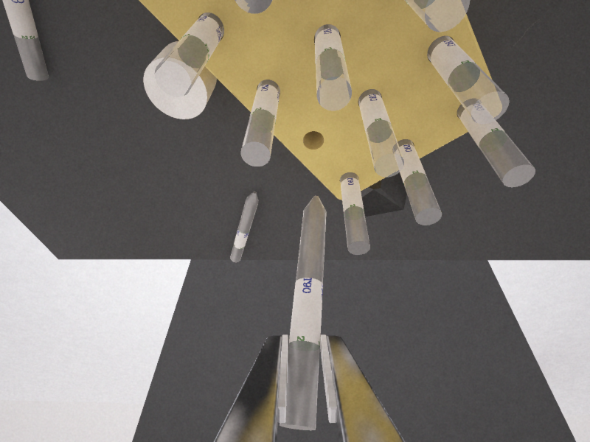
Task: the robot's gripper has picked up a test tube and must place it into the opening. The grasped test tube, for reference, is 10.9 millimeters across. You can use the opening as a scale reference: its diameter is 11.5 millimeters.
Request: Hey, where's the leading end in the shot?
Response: [316, 197]
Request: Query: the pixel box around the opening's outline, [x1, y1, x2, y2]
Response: [302, 131, 323, 149]
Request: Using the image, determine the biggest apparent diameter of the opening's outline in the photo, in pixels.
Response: 21 px
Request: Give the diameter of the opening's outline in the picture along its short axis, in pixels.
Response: 18 px
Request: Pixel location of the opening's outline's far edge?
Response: [313, 149]
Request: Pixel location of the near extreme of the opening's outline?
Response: [313, 131]
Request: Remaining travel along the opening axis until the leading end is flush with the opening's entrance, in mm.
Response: 34.1 mm
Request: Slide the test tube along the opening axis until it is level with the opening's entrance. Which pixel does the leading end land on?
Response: [315, 157]
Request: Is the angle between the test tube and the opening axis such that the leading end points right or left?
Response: Right
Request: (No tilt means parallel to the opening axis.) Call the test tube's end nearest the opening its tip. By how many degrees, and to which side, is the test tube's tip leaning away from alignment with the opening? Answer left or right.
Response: 4 degrees, right
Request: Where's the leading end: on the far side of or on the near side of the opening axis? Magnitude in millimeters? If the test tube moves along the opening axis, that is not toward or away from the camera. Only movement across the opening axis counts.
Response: Far side, 11.1 mm
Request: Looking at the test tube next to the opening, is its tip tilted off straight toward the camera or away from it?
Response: Its tip is tilted off toward the camera.
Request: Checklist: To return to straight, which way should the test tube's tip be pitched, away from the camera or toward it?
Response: The tip should be pitched 4° away from the camera.
